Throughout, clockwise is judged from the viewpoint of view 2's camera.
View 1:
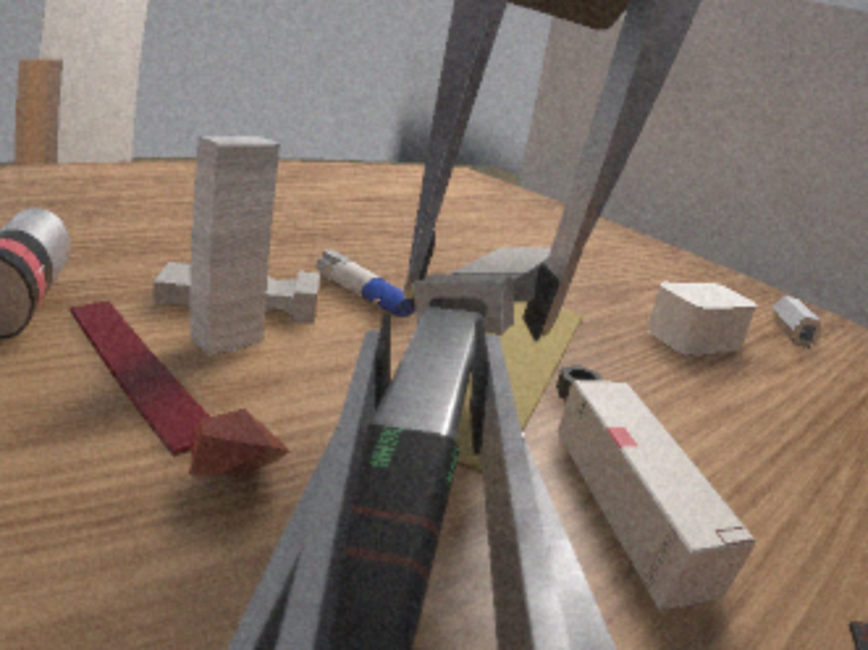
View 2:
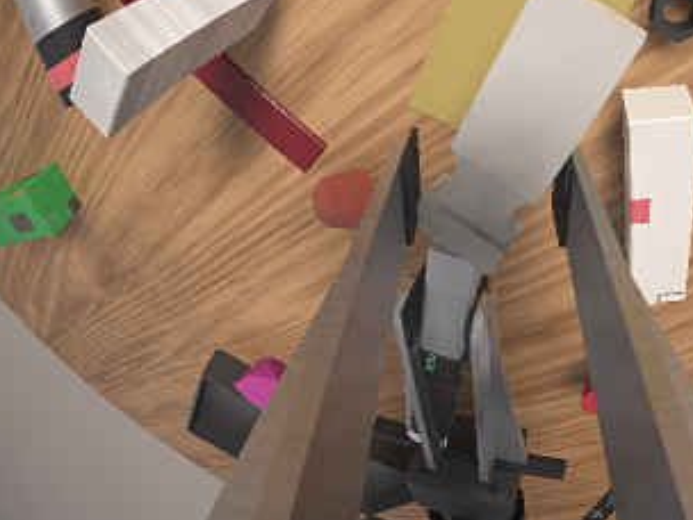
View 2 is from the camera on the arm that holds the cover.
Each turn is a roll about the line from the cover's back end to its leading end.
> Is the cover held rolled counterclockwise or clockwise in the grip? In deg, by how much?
clockwise, 24 degrees
